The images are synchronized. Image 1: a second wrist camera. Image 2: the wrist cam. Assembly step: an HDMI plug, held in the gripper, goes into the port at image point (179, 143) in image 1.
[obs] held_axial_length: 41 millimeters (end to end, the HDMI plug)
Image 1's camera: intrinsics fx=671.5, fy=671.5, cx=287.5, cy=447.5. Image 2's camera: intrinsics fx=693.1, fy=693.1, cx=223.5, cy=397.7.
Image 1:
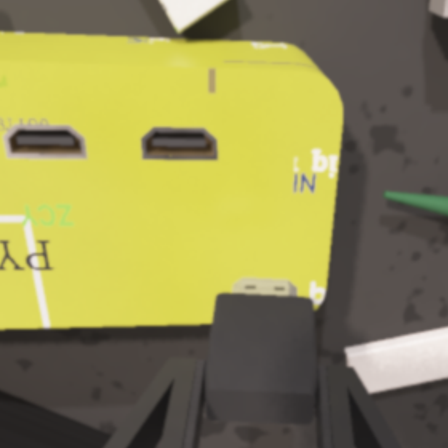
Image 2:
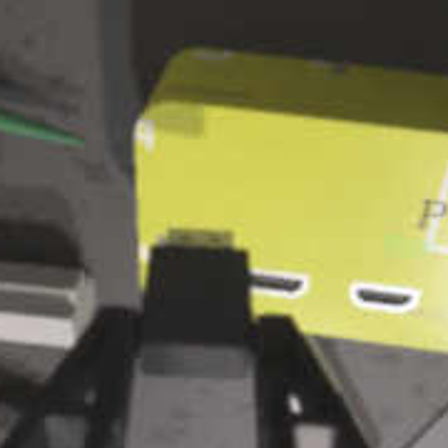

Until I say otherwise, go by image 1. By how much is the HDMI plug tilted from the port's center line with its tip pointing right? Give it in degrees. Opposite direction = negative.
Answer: 9
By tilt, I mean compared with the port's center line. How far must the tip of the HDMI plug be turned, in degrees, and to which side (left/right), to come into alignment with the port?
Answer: 9 degrees, left
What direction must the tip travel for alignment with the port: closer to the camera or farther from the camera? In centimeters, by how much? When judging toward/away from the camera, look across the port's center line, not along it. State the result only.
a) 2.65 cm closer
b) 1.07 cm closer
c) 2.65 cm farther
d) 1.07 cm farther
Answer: a
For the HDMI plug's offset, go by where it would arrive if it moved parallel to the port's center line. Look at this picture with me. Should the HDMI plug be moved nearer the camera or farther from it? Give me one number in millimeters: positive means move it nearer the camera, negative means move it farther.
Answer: +26.5 mm
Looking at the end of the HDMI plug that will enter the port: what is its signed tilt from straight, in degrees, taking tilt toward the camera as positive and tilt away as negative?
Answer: 2°
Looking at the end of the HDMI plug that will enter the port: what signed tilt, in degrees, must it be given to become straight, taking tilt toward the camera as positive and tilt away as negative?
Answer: -2°
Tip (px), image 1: [265, 287]
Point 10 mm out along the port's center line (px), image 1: [181, 158]
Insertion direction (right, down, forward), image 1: [-0.15, -0.64, 0.76]
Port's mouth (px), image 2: [274, 283]
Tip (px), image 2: [200, 237]
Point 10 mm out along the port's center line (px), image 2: [271, 307]
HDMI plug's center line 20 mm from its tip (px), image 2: [197, 291]
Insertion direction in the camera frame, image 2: [0.14, -0.71, 0.69]
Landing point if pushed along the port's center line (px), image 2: [214, 190]
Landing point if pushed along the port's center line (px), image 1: [255, 249]
